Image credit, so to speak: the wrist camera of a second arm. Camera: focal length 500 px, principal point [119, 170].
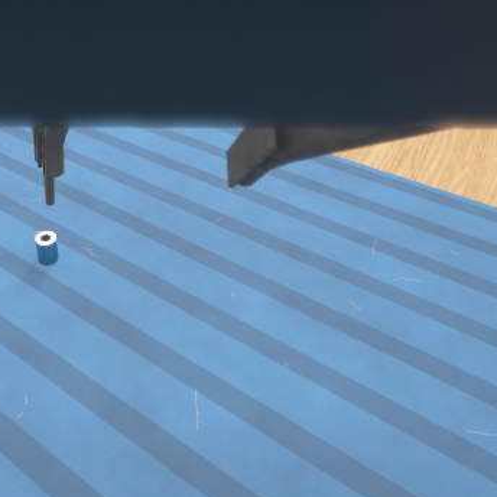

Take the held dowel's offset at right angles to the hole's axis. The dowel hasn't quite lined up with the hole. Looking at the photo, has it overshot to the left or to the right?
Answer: It has overshot to the right.
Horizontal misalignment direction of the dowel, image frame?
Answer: right
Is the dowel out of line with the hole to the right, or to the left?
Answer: right
